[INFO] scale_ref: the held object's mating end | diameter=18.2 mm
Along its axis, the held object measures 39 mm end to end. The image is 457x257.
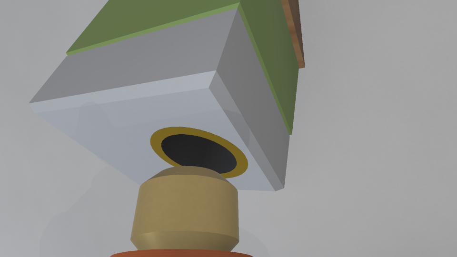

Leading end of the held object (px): (190, 179)
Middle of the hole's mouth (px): (198, 156)
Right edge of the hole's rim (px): (235, 167)
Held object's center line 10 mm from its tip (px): (186, 234)
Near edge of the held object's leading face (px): (194, 166)
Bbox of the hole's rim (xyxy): [161, 134, 236, 173]
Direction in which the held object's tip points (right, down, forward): [-0.01, -0.85, 0.53]
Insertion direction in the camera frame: [0.21, -0.81, 0.54]
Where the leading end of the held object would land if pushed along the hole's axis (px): (203, 137)
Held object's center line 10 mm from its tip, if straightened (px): (173, 232)
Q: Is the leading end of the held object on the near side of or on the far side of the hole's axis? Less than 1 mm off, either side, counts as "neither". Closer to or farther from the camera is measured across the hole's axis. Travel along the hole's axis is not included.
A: Near side
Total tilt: 13°
